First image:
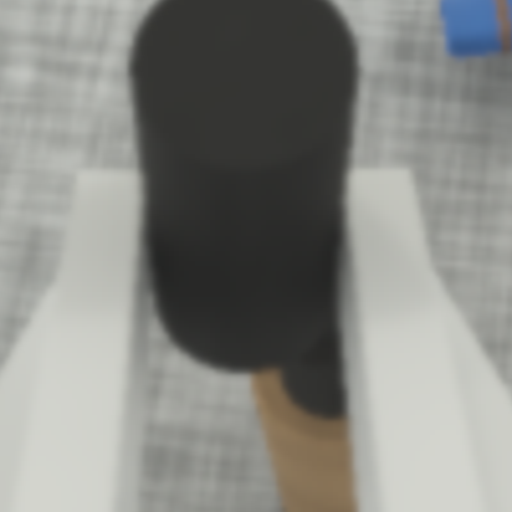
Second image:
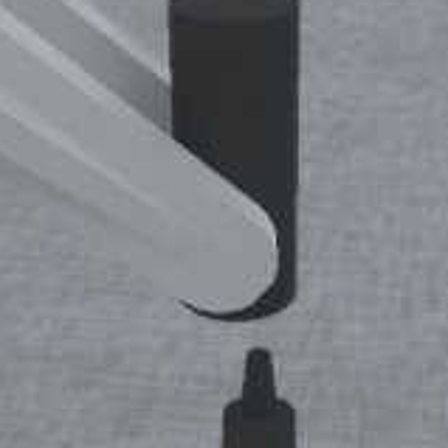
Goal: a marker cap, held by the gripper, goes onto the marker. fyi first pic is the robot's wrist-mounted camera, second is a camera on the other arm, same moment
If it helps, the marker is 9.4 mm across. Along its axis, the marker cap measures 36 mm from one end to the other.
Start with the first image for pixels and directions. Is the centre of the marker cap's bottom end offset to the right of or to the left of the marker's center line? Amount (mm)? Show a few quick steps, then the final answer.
Lower end at [244, 288], marker at [319, 281]
Gap along the axis ≈ 5.2 mm
Pushed straight on, it lands at [250, 313]
Its miss has a component of 73.5 px left
Scale that way ≈ 12.86 px/mm
Offset = 73.5 / 12.86 = 5.7 mm
Answer: Left, 5.7 mm

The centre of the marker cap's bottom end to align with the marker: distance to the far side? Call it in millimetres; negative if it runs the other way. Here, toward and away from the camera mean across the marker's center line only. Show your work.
The first image: lower end at [244, 288], marker at [319, 281]
The second image: lower end at [237, 292], marker at [258, 353]
Let g be the gap along the axis, d the offset away from the first image's camera, and s the offset to the right in the first image
s ≈ -5.7 mm
In the first image it looks 0.4 mm out along the axis: 0.38 g + 0.92 d + 0.04 s = 0.4
In the second image it looks 7.1 mm out along the axis: 0.89 g + 0.08 d - 0.45 s = 7.1
Solving: g = 5.2 mm, d = -1.5 mm
Answer: 1.5

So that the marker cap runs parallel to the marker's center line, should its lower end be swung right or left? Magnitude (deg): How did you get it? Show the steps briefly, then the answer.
Lower end at [244, 288]
30 mm back along its center line: [244, 107]
If it were straight, that would be at [200, 108]
The difference has a component of 43.3 px right
At about 15.97 px/mm, that's 43.3 / 15.97 = 2.7 mm
Its top leans asin(2.7 / 30) = 5° that way, so its lower end points left
Answer: Right, 5°

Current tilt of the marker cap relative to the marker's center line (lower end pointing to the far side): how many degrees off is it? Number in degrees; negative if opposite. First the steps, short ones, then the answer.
If it were straight, the marker cap would be seen about 23° from end-on
It's seen about 22° from end-on
Its top leans 23 - 22 = 1° to the near side, so its lower end points to the far side
Answer: 1
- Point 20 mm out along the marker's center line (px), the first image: [301, 172]
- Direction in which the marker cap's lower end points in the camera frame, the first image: [0.02, 0.41, 0.91]
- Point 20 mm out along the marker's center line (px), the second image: [258, 190]
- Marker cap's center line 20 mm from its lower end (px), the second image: [235, 135]
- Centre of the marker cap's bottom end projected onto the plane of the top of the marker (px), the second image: [237, 332]

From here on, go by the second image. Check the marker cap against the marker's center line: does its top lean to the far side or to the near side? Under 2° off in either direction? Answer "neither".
Near side
